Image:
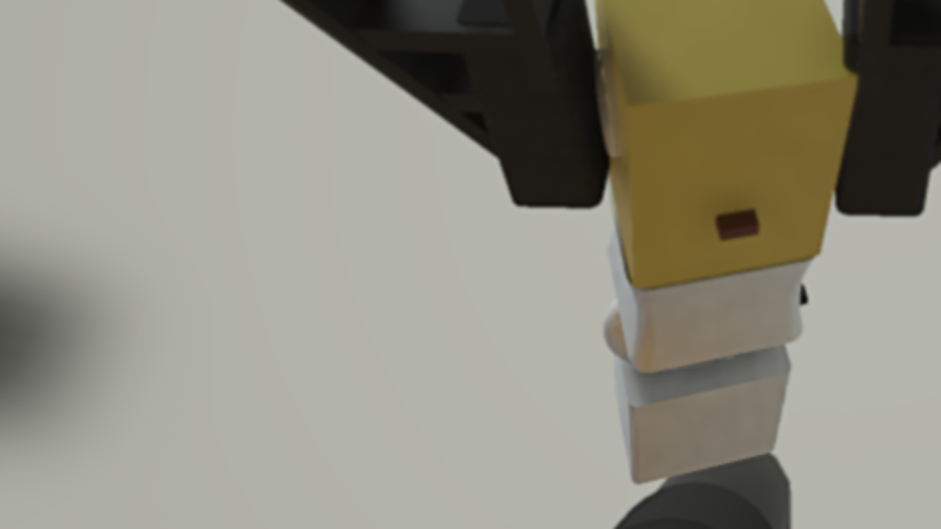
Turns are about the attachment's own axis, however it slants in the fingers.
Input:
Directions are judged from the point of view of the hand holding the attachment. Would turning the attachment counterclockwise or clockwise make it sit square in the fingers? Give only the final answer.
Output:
clockwise
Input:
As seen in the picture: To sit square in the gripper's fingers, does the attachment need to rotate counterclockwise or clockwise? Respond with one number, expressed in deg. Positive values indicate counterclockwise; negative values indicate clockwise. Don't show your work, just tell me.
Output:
-18
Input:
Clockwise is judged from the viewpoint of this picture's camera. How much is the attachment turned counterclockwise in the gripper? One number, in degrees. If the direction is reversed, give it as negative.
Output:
18
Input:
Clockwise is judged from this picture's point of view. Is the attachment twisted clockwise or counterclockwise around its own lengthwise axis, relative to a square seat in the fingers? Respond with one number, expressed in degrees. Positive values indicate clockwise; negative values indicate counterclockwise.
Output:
-18
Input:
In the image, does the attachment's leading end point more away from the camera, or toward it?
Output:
away
